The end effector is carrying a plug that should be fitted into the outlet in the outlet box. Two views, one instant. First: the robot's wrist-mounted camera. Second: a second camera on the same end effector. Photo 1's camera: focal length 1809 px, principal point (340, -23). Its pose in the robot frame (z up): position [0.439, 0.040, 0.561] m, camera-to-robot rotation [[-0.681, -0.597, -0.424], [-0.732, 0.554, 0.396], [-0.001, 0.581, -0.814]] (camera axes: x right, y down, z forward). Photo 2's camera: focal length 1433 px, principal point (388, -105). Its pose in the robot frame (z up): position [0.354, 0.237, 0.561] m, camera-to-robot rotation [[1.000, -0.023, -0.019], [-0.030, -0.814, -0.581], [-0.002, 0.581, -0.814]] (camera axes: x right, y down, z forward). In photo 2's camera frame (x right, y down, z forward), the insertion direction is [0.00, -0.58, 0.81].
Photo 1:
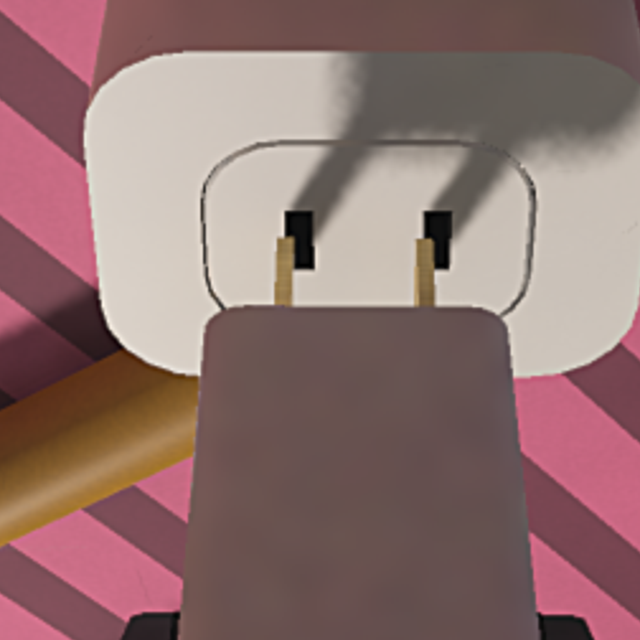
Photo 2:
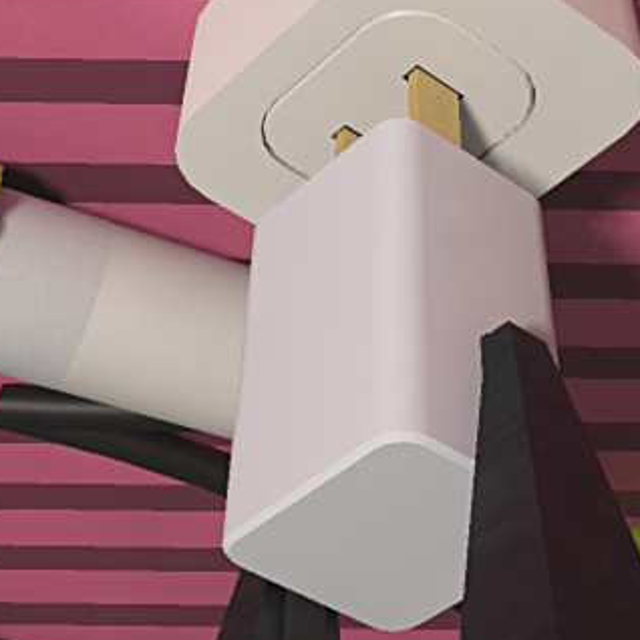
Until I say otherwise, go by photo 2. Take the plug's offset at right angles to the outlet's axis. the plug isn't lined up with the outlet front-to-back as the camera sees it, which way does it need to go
back, away from the camera

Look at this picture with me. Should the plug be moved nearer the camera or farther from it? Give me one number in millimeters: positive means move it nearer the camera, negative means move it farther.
-1.8 mm

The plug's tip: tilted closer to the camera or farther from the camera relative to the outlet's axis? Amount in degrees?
0.0°

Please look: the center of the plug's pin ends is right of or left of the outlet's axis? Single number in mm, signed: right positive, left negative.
-0.1
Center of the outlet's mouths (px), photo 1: (368, 241)
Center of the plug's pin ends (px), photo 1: (354, 260)
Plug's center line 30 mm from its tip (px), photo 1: (356, 529)
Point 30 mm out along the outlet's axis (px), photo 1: (372, 506)
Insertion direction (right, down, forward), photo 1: [0.00, -0.58, 0.81]
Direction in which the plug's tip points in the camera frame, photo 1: [0.00, -0.58, 0.81]
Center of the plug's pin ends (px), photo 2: (396, 112)
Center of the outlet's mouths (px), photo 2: (397, 116)
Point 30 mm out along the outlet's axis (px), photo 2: (398, 326)
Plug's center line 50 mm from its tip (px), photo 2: (397, 512)
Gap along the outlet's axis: 1.2 mm
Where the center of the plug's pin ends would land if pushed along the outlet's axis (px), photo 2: (396, 105)
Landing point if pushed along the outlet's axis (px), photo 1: (354, 251)

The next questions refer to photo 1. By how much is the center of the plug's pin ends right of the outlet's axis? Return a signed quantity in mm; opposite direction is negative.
-1.3

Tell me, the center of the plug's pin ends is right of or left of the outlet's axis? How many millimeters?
Left, 1.3 mm
